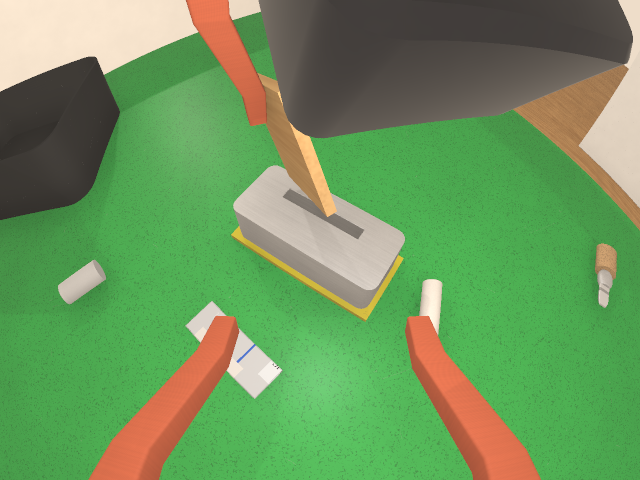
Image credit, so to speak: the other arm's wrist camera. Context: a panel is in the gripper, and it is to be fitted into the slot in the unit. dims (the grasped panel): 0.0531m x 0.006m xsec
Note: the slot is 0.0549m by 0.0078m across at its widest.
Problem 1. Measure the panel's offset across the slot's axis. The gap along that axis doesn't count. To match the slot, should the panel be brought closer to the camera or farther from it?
Closer
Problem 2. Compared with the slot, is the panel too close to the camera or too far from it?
Too far
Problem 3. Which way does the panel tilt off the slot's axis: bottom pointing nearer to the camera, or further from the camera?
nearer
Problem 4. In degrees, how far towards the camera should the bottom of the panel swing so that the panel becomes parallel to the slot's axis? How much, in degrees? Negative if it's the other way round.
-14
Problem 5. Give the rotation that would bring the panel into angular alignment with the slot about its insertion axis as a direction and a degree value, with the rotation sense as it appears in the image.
anticlockwise 27 deg
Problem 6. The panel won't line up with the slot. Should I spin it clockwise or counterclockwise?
Spin it 27° counterclockwise.
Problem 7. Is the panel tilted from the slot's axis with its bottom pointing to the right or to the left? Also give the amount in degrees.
right, 19°
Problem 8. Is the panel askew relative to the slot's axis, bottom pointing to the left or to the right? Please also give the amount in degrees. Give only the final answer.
right, 19°
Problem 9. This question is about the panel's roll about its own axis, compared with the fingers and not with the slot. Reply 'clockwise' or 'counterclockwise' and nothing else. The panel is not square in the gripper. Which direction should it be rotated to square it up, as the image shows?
clockwise
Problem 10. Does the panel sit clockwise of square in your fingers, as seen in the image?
No
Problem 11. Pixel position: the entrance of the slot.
[322, 212]
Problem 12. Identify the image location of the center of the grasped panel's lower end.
[310, 192]
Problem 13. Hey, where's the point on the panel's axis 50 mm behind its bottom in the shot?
[279, 117]
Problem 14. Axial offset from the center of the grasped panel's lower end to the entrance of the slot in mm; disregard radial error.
15.4 mm
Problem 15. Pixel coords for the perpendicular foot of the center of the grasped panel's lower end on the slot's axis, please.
[323, 197]
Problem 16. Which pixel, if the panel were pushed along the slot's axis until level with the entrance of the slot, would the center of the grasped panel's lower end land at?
[310, 207]
